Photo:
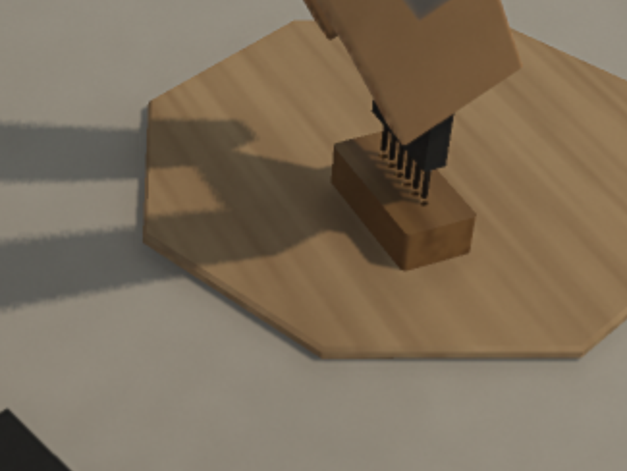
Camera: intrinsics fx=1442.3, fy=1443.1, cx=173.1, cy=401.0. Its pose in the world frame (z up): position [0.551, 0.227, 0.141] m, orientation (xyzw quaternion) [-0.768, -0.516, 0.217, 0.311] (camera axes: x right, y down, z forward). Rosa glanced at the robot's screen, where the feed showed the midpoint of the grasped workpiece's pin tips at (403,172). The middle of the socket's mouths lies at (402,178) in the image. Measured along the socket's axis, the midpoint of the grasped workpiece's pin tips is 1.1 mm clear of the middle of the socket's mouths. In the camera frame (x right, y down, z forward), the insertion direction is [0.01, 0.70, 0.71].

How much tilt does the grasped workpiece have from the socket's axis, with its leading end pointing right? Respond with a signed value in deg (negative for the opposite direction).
0
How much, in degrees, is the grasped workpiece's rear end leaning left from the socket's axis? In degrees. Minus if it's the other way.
0
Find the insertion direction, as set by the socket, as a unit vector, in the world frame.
[0.00, 0.00, -1.00]
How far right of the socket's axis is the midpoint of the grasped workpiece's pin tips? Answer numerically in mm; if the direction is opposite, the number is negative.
0
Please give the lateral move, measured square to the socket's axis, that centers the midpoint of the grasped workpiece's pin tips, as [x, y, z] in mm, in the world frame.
[0.0, 0.0, 0.0]
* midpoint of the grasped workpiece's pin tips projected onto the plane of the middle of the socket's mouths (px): (402,178)
